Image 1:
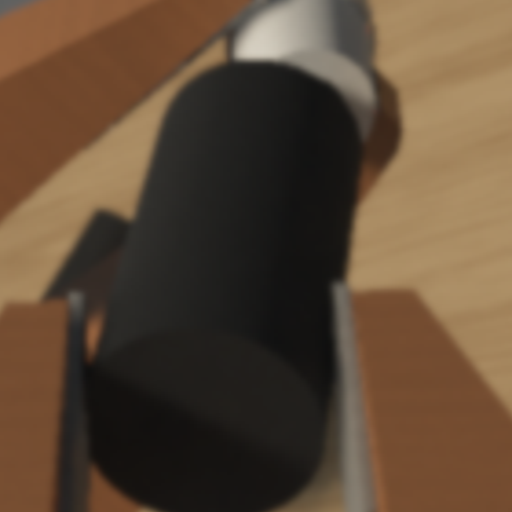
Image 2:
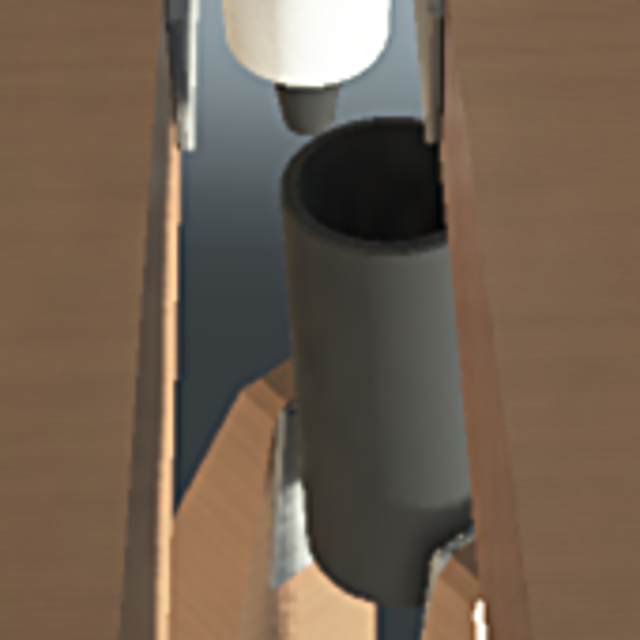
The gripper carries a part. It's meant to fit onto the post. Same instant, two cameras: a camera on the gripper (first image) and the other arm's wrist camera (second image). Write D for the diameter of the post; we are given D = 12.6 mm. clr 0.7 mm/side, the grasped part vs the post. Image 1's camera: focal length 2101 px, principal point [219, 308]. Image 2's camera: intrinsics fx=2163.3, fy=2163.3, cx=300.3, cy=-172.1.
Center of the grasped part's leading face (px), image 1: [260, 147]
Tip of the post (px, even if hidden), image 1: [316, 155]
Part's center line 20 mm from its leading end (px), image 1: [230, 289]
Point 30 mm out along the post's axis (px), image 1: [342, 340]
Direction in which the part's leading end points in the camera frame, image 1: [0.12, -0.57, 0.81]
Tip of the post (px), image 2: [308, 117]
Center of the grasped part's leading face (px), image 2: [389, 180]
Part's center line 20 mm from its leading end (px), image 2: [398, 380]
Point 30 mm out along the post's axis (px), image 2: [316, 370]
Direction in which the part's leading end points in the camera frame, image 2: [-0.05, -0.87, -0.49]
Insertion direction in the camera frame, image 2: [-0.02, -0.78, -0.63]
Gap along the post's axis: 6 mm
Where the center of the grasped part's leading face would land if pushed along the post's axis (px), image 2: [389, 127]
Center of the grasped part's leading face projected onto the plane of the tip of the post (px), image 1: [258, 117]
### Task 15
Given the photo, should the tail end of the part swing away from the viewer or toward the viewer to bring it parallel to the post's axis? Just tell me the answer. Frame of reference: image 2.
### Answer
Away
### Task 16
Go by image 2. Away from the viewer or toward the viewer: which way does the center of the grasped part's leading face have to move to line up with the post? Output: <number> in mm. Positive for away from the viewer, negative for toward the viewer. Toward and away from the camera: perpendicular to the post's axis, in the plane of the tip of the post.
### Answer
1
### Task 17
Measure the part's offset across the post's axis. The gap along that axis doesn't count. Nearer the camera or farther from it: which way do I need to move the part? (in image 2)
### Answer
Farther from it.
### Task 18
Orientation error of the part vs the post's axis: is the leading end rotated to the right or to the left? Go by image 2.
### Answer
Left
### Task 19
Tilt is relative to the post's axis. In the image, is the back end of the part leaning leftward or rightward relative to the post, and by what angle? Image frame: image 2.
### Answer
Rightward, 2°
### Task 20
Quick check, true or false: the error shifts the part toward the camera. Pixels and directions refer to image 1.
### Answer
True
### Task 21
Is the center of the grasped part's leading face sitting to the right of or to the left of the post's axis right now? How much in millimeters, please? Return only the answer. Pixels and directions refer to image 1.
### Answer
Left, 4 mm
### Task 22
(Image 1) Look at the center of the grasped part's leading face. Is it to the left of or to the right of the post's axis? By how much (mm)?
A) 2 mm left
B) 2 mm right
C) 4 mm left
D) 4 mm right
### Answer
C
